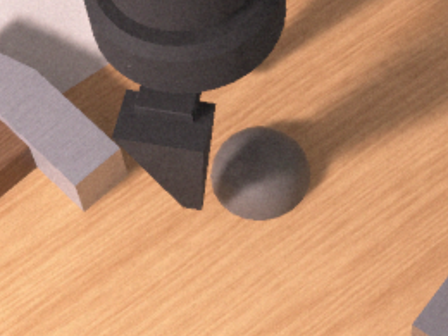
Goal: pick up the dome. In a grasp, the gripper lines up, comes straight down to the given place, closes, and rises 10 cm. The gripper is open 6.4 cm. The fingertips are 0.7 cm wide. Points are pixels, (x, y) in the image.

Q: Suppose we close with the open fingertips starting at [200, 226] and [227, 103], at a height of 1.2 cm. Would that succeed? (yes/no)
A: no
